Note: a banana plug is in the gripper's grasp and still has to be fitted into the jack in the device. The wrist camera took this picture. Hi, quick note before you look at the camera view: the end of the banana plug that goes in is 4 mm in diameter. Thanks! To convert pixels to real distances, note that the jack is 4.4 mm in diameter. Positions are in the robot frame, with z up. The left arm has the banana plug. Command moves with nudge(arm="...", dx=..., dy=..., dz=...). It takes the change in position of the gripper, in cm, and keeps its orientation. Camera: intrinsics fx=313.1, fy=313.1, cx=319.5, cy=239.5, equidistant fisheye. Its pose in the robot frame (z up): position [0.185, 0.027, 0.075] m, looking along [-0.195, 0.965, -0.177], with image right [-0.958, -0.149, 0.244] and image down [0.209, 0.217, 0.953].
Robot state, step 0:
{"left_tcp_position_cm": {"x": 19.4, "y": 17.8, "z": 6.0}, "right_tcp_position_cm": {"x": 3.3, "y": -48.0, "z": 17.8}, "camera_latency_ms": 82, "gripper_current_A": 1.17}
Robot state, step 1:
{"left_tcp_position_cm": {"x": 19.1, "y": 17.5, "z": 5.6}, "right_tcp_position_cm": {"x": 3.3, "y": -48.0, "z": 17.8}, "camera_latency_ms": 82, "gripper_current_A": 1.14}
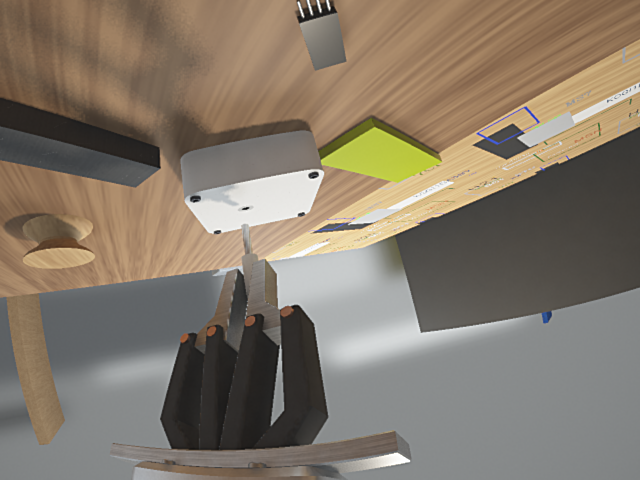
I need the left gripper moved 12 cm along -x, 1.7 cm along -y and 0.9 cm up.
nudge(arm="left", dx=-12.0, dy=-1.7, dz=0.9)
